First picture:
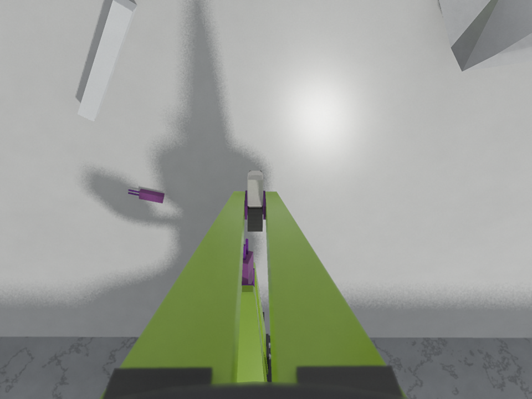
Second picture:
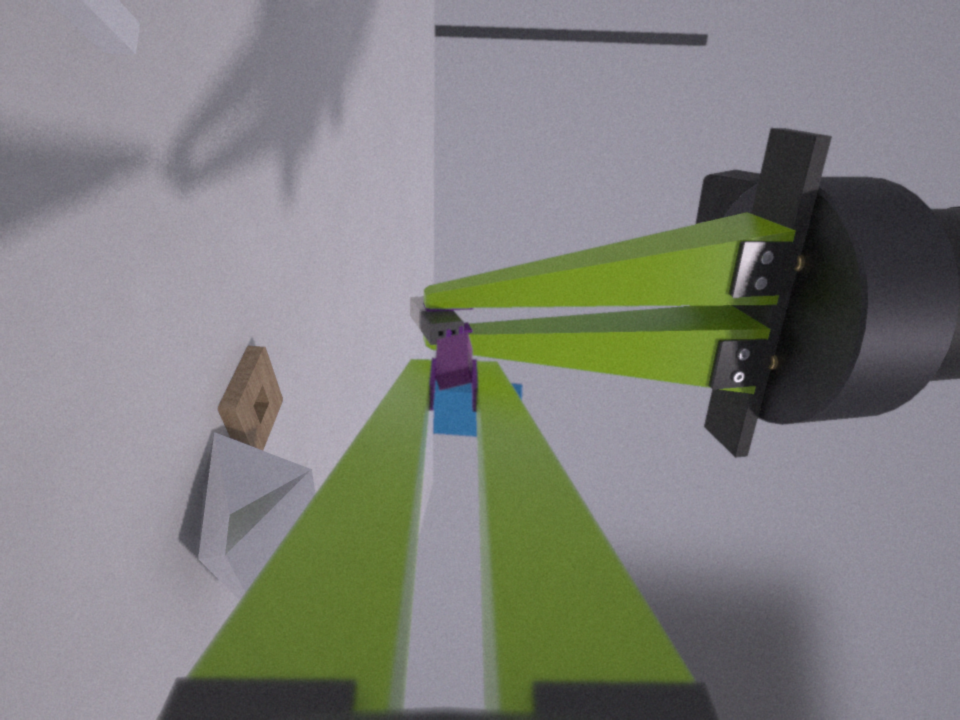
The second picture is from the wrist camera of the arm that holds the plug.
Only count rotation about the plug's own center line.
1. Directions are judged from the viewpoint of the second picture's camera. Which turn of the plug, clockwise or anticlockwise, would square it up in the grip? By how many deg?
Clockwise, 17°
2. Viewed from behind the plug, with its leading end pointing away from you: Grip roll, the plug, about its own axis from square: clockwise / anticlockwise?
Anticlockwise
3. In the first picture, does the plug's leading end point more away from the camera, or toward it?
Toward
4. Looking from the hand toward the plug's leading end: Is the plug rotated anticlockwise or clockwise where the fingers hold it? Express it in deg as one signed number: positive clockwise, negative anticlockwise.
-17
